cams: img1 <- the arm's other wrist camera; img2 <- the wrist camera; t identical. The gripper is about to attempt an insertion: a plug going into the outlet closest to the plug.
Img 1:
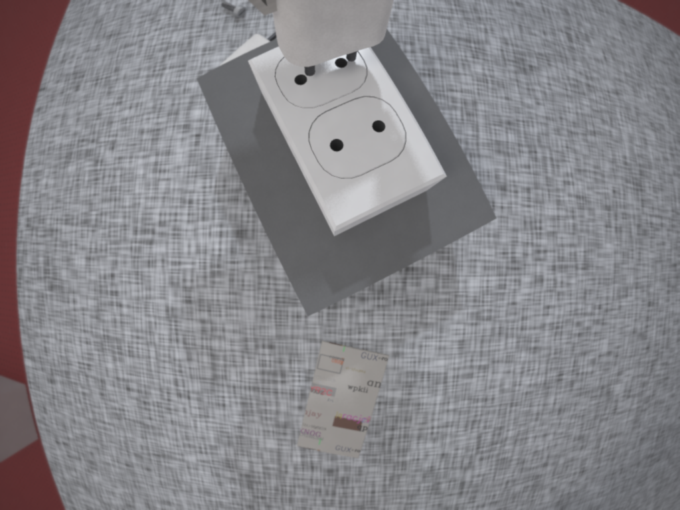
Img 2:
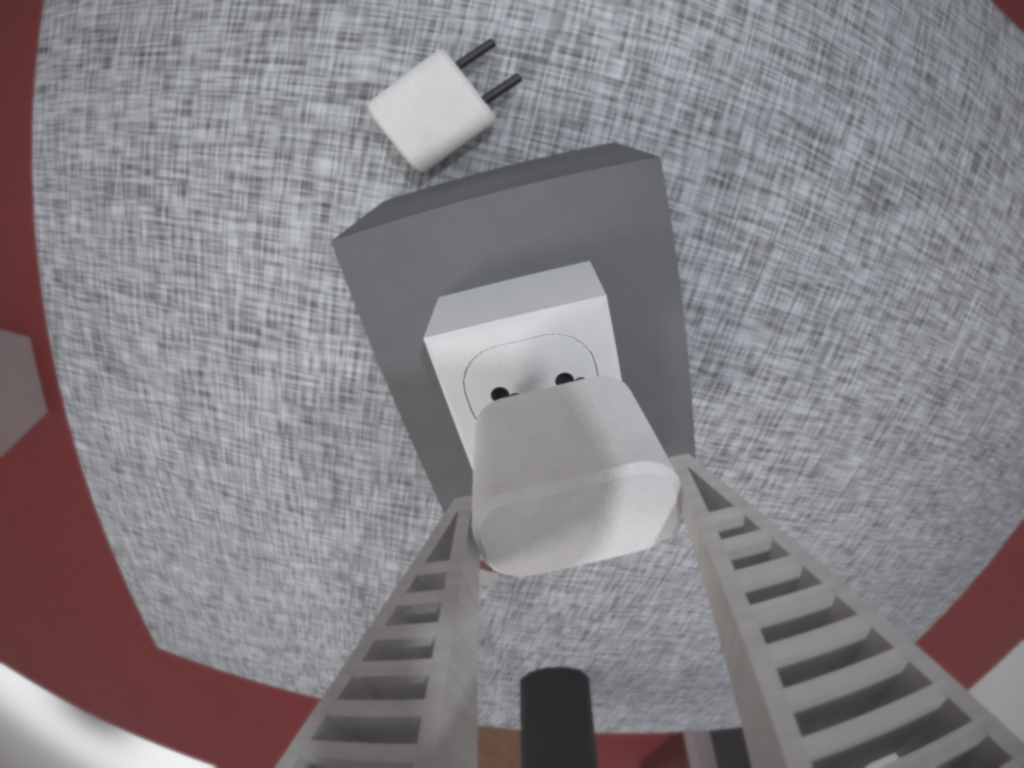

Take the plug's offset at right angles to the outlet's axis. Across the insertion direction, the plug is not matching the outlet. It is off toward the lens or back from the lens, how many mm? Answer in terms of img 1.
Back from the lens, 1 mm.
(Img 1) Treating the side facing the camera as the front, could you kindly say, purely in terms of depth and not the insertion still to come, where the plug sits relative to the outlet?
Behind it
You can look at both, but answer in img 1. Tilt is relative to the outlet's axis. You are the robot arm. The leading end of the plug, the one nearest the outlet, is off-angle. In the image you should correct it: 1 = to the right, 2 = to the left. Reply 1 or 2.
1
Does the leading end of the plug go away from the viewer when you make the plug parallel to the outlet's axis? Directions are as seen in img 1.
Yes
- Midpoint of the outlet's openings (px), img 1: (321, 70)
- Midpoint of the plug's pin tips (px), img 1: (330, 65)
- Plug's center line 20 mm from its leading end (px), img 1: (332, 34)
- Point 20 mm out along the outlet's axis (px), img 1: (319, 45)
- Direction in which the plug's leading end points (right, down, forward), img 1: [-0.05, 0.09, 0.99]
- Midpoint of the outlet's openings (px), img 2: (532, 388)
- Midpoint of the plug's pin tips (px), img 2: (547, 391)
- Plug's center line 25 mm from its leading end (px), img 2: (559, 436)
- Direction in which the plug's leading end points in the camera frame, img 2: [-0.05, -0.42, 0.90]
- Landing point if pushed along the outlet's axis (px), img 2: (547, 386)
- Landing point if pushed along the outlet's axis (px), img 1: (330, 68)
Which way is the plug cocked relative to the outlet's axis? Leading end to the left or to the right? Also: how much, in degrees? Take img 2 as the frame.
3° left
